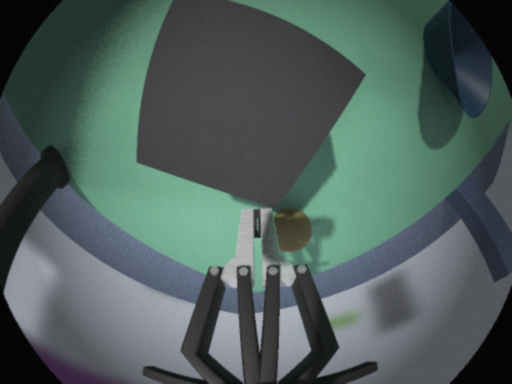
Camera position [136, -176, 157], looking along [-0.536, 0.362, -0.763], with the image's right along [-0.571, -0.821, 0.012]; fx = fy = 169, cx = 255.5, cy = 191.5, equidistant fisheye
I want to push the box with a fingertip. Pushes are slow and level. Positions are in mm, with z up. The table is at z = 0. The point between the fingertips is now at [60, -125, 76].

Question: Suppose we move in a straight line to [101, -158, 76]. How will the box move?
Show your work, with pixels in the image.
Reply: The push goes from [257, 216] to [263, 149].
In the image, it goes mostly up.
The center of mass is at [240, 96]. Projected to the push's height, it's at [235, 106].
The push's line passes right of the center of mass.
Pushing up, right of the center of mass, turns it counterclockwise.
Answer: It slides, and turns counterclockwise by about 25° (seen from above).
